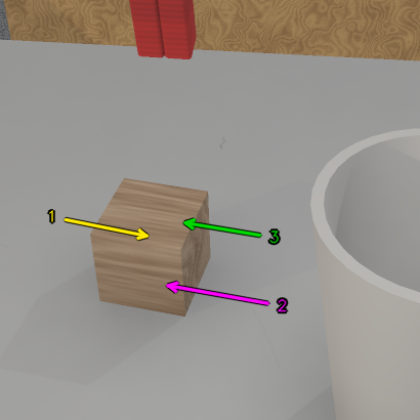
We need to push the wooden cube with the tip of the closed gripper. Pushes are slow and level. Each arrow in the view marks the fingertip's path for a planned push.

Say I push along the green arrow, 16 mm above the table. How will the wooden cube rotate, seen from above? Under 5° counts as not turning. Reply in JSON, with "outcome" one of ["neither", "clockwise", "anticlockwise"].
{"outcome": "anticlockwise"}
